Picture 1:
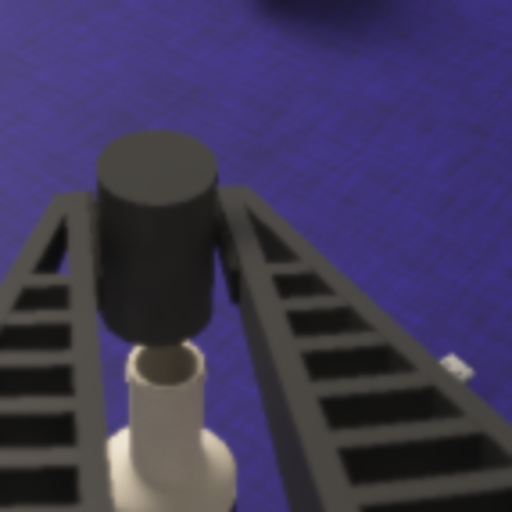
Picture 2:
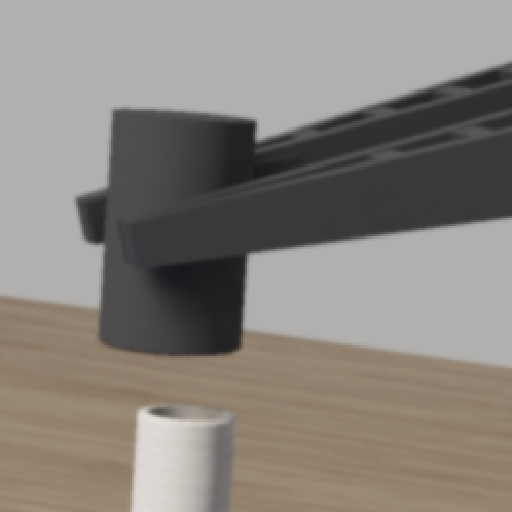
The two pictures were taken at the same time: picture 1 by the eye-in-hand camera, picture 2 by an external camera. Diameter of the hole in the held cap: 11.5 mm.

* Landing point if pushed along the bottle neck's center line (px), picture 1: (156, 349)
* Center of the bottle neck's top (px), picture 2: (187, 413)

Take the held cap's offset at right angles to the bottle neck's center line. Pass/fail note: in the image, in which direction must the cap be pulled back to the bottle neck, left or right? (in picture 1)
Right

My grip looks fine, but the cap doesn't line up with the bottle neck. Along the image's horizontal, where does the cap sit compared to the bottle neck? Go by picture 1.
To the left of it.
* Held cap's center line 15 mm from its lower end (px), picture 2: (178, 208)
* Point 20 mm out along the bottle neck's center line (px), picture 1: (167, 256)
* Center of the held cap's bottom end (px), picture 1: (156, 309)
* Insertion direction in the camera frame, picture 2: [-0.09, 0.99, 0.11]
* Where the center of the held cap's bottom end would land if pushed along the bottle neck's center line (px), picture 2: (165, 415)
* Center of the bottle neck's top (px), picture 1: (166, 363)
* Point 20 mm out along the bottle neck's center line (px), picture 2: (200, 233)

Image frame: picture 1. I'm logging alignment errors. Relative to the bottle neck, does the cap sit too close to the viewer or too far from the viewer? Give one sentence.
It sits too far from the viewer.

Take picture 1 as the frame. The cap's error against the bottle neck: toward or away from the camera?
Away
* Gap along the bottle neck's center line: 8 mm
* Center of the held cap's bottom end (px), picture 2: (169, 344)
